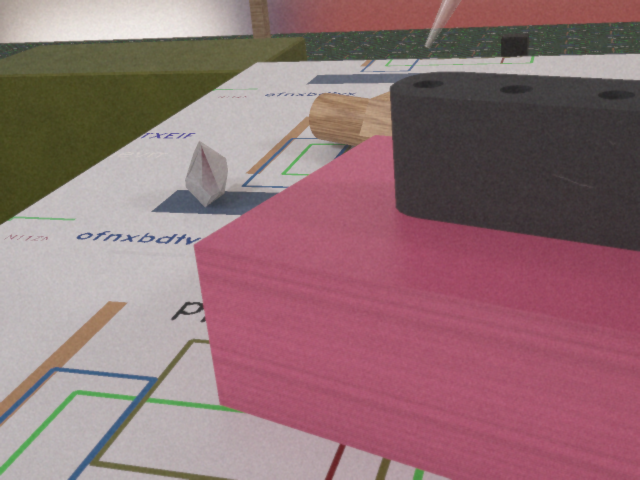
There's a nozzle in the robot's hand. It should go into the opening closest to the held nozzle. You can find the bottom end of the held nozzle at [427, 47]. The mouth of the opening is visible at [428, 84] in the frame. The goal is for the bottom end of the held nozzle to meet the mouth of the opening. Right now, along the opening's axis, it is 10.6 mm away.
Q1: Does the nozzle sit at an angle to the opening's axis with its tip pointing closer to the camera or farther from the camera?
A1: Closer
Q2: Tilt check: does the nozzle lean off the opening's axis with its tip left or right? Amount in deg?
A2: 30.2° left
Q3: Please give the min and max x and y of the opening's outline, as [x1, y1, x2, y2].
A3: [412, 80, 443, 88]
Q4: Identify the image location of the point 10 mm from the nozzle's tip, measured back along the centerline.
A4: [443, 14]
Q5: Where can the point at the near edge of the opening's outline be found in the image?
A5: [428, 88]
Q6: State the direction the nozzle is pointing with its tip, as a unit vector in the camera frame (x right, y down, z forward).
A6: [-0.46, 0.87, 0.18]
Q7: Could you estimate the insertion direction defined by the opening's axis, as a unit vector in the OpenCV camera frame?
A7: [0.08, 0.91, 0.41]
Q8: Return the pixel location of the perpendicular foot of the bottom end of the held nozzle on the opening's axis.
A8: [427, 47]
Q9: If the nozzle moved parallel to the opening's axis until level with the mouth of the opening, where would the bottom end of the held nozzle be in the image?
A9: [428, 84]
